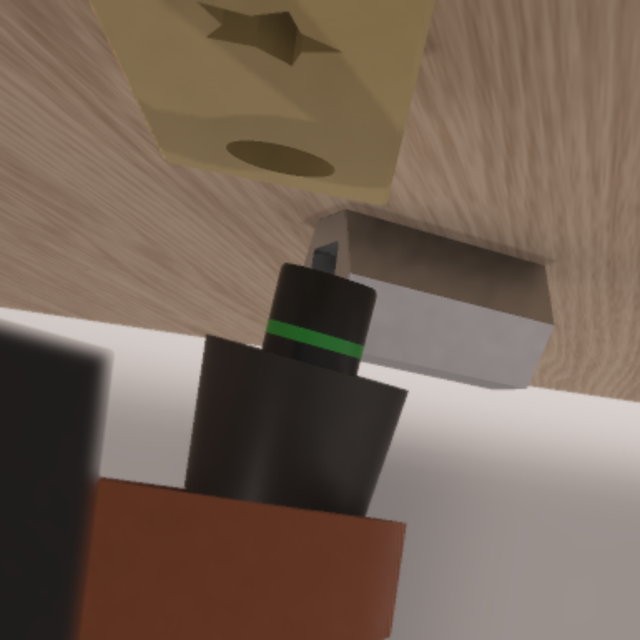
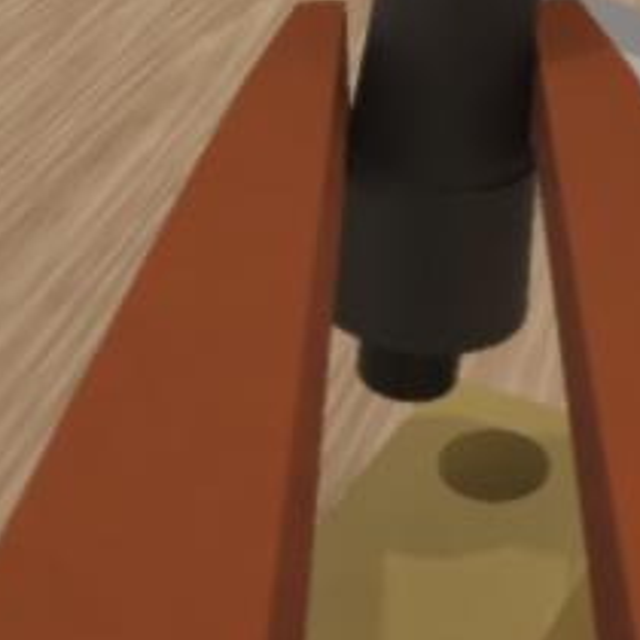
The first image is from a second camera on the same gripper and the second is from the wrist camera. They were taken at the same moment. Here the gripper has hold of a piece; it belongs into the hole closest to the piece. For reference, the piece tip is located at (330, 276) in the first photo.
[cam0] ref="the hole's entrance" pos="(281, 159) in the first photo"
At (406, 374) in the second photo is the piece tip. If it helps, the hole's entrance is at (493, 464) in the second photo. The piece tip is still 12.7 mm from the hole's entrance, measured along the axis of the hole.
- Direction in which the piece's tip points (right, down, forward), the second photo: [-0.11, 0.94, 0.32]
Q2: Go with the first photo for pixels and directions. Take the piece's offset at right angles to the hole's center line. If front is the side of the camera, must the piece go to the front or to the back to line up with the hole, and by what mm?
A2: To the back, 5.9 mm.
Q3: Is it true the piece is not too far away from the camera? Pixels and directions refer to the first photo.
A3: Yes
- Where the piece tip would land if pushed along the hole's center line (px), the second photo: (409, 475)
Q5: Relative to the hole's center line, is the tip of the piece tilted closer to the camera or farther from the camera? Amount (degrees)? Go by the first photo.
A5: Closer, 6 degrees
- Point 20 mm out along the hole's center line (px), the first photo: (257, 339)
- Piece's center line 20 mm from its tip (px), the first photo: (287, 455)
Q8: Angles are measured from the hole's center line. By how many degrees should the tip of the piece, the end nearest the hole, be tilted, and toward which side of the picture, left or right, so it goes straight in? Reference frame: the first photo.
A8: 6° to the left
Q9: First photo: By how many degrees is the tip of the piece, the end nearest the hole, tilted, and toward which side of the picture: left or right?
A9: 6° to the right
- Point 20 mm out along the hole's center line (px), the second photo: (492, 302)
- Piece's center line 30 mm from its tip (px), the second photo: (442, 107)
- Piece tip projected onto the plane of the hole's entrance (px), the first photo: (346, 159)
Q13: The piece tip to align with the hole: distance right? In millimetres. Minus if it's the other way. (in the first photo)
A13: -6.9
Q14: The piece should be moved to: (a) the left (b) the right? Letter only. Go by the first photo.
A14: a
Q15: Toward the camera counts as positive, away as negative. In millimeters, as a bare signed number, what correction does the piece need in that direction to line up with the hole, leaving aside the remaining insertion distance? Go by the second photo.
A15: -1.7
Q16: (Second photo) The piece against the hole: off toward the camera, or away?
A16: toward the camera
